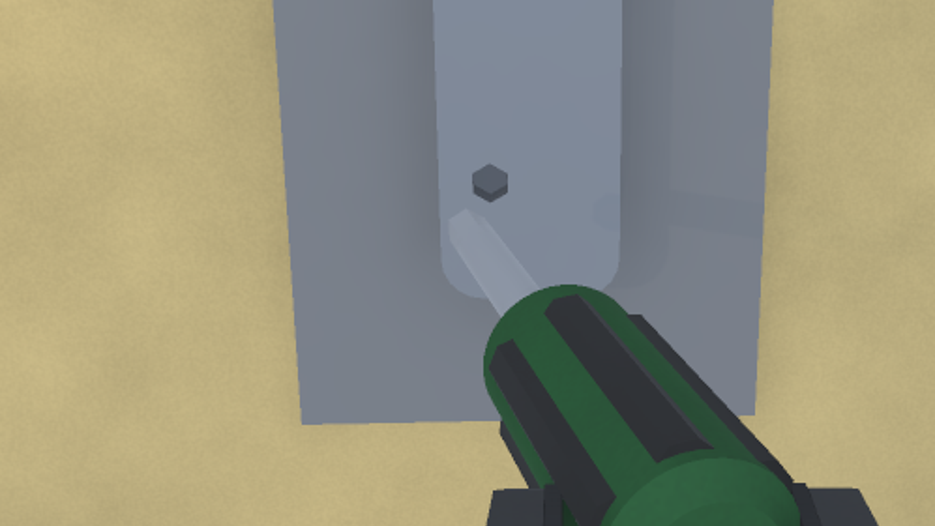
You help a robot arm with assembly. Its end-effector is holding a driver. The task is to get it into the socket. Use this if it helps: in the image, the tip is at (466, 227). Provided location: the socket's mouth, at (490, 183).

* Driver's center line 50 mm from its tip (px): (539, 329)
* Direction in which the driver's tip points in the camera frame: [-0.30, -0.36, 0.88]
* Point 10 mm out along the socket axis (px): (489, 194)
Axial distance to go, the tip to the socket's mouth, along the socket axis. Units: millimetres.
Can't tell exactly from nearly end-on: probably 9 to 36 mm. A look from the side would settle it.
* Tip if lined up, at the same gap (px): (489, 216)
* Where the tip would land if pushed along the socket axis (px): (469, 193)
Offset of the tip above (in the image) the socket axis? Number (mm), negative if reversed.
-2
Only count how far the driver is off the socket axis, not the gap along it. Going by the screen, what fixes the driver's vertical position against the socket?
Bring it higher
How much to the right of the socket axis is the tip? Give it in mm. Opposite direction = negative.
-4
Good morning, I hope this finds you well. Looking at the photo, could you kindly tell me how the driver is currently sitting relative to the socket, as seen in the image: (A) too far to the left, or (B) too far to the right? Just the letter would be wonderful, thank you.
A
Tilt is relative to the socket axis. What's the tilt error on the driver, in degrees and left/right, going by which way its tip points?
12° left
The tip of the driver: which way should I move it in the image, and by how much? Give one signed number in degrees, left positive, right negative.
-12°
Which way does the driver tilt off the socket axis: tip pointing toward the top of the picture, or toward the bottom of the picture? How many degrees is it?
Up, 3°
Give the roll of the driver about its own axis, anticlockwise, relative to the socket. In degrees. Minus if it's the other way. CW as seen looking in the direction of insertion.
0
